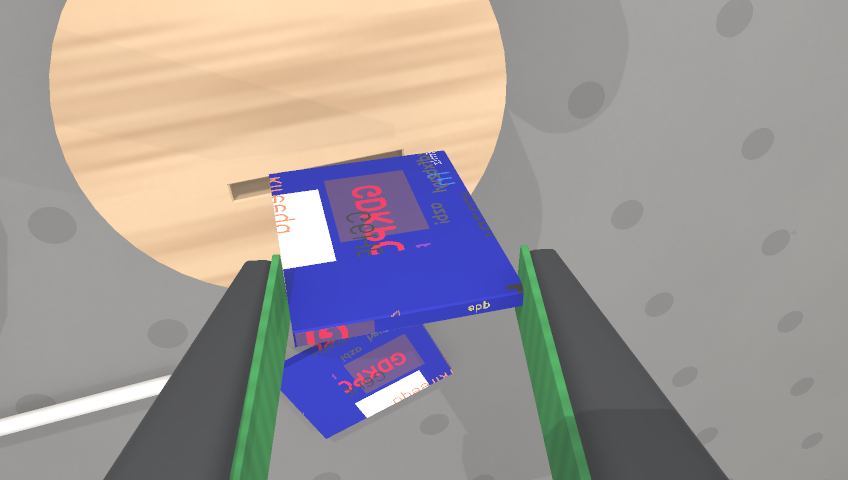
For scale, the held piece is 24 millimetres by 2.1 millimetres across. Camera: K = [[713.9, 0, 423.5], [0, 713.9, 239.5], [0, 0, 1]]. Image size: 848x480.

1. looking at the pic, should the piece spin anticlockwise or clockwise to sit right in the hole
anticlockwise
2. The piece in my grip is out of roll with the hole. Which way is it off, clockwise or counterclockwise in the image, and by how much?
Clockwise, by 4°.
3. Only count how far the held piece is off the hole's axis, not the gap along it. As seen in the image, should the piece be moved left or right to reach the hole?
Left
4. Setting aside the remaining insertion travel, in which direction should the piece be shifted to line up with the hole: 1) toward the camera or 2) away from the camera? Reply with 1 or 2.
2
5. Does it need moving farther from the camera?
Yes.
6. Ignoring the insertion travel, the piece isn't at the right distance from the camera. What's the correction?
Move it farther from the camera.
